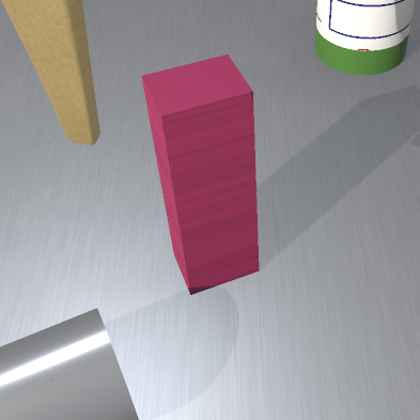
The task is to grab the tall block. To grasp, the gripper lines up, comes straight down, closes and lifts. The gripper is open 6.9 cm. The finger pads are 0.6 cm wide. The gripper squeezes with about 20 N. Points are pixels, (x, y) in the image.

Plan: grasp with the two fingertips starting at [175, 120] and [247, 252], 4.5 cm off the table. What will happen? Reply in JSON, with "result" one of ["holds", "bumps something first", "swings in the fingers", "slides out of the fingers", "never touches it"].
{"result": "holds"}
